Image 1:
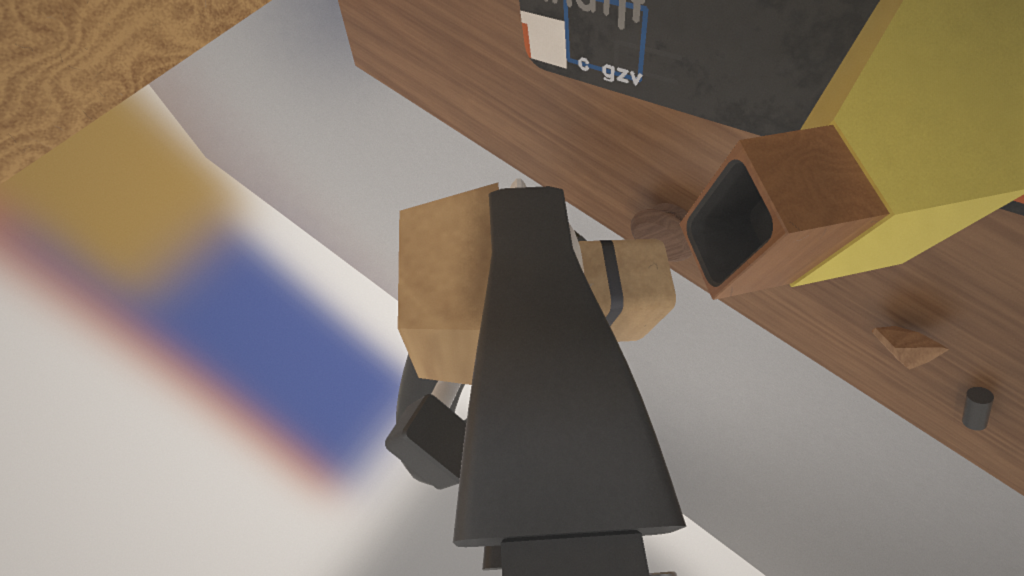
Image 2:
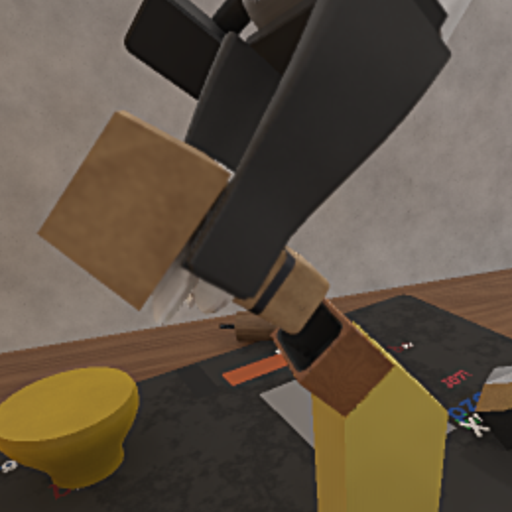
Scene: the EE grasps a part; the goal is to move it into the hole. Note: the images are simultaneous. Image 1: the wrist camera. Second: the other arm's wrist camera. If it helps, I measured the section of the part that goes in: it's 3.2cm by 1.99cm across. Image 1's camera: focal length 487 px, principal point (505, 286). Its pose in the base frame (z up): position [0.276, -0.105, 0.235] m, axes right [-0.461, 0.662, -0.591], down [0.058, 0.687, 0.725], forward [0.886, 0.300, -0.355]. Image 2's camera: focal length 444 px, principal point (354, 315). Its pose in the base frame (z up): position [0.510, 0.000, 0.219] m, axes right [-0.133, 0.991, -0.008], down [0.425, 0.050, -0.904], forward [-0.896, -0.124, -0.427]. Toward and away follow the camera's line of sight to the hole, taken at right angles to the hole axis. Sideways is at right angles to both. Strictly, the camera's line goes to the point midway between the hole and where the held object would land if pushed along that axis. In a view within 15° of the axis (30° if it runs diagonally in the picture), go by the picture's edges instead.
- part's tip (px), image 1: (650, 292)
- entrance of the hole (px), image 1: (723, 227)
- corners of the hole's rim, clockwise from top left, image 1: (737, 156), (775, 229), (712, 288), (685, 226)
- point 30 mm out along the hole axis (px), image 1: (618, 247)
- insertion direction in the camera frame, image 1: [0.97, -0.19, 0.14]
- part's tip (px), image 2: (299, 294)
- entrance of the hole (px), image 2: (307, 331)
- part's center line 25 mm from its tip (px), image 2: (233, 253)
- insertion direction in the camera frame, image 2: [0.60, 0.57, 0.56]
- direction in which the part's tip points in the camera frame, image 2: [0.71, 0.46, 0.54]
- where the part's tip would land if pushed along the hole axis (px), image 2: (337, 328)
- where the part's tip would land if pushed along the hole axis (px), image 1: (715, 279)
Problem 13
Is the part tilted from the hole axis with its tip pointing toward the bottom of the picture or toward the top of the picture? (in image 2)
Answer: up
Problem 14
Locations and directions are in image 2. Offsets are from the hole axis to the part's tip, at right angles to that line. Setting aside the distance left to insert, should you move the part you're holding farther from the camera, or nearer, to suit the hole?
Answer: Farther
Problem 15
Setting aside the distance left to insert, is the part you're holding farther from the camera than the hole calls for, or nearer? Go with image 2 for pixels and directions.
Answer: Nearer
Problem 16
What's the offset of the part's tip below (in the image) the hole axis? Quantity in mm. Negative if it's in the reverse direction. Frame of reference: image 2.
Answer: -8.0
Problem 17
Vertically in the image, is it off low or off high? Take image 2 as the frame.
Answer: High
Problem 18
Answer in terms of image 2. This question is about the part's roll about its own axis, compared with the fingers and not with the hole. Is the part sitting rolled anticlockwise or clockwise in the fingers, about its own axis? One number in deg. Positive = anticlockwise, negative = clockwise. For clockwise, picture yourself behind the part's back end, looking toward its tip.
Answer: -9
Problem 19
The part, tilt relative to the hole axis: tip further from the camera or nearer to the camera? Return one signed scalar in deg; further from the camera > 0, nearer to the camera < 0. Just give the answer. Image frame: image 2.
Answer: -2
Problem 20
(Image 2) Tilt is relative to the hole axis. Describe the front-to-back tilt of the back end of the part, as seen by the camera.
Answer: Leaning away from the camera
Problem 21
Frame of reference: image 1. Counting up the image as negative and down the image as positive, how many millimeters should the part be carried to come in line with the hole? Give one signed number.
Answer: -13.6 mm
